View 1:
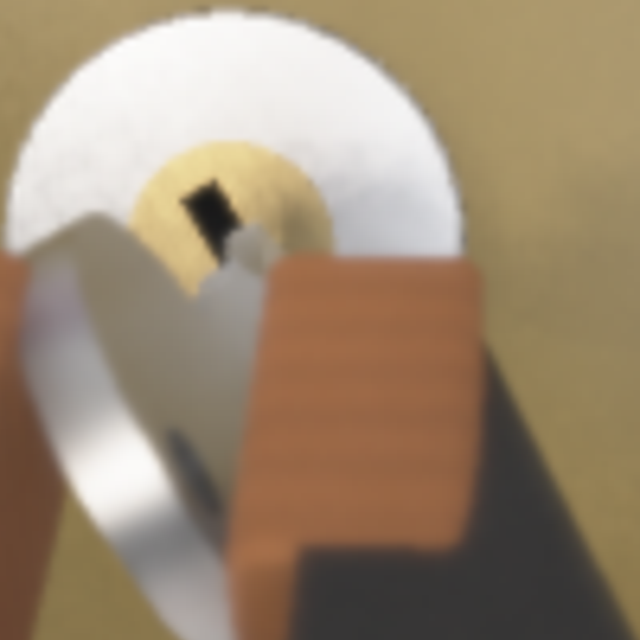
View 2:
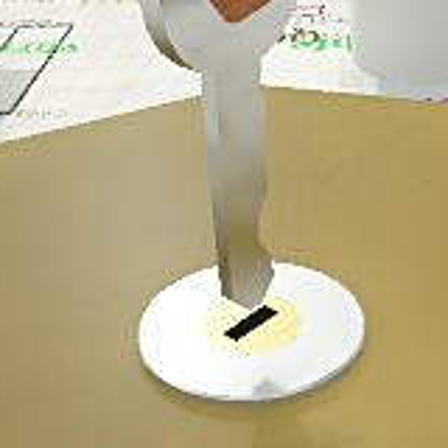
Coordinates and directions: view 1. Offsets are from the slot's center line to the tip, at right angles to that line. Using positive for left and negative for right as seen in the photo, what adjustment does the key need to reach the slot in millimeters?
+3.7 mm
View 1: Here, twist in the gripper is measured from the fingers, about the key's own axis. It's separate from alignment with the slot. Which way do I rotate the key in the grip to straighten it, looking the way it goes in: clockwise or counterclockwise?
clockwise
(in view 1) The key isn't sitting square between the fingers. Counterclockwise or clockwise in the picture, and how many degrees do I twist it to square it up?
Clockwise, 30°
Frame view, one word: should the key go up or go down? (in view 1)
up
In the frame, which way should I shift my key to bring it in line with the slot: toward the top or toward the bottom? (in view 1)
top
